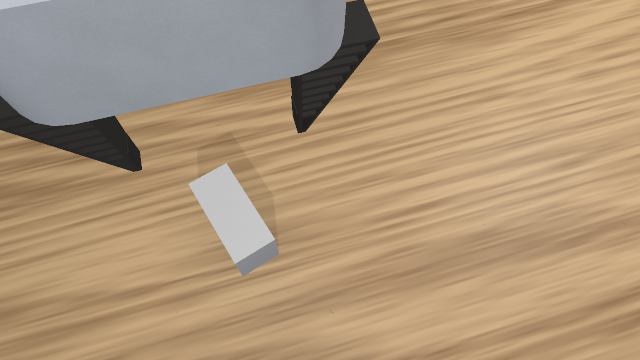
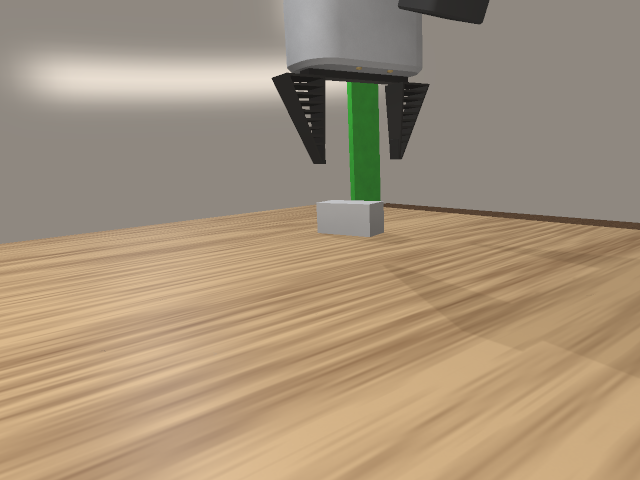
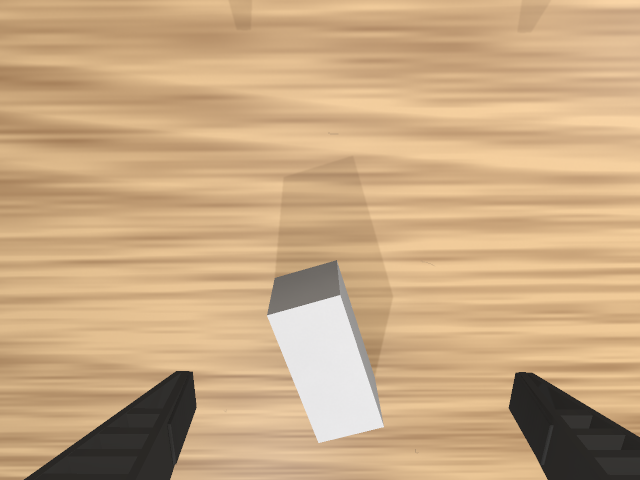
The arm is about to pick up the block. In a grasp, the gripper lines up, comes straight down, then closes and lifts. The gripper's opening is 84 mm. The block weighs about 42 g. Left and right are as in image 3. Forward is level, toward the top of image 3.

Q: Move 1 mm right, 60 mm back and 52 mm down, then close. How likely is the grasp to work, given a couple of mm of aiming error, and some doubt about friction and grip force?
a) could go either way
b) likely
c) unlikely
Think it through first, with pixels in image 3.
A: Open fingertips: [244, 423] and [444, 424]
Their height above the table: 16 mm
Way in: clear.
The fingers overlap it by 14 mm from their tips.
They meet a corner or a slope.
That's too steep for friction to hold.
Answer: c
